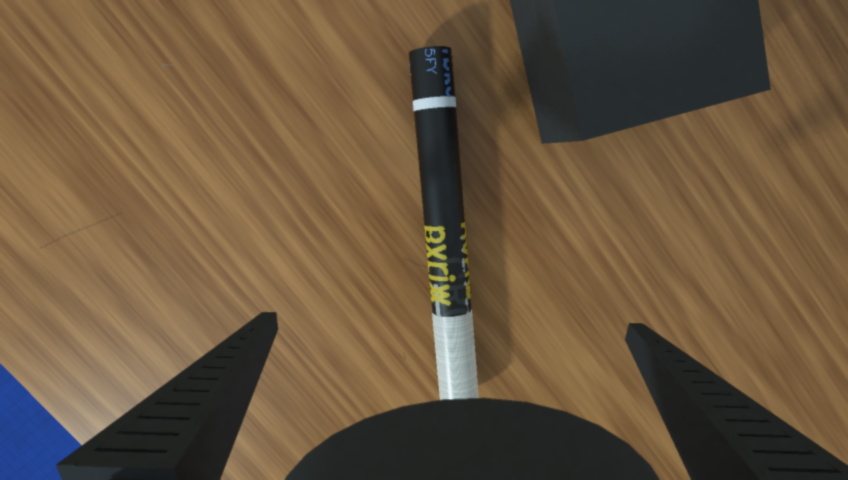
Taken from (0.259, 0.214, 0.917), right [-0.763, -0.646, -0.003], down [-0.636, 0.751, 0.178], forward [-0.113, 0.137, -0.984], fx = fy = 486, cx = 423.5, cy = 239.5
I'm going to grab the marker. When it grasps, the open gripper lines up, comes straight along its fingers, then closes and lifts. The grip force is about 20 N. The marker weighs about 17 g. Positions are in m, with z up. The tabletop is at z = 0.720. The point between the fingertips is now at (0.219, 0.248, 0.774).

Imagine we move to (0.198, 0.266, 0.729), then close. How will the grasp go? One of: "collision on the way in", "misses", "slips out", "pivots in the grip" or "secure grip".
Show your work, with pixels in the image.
Open fingertips: (323, 345) and (587, 353)
Their height above the table: 0.009 m
Way in: clear.
The fingers overlap it by 0.008 m from their tips.
Width at the pads: 0.016 m
Once gripped, the pads press on it about 10° from head-on.
Weight: about 17 g
Center of mass: (445, 238)
The pads can hold that.
Answer: secure grip

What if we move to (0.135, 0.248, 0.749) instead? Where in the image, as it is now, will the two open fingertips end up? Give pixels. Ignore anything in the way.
(473, 434) and (758, 443)

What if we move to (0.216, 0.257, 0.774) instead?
(267, 346) and (613, 357)
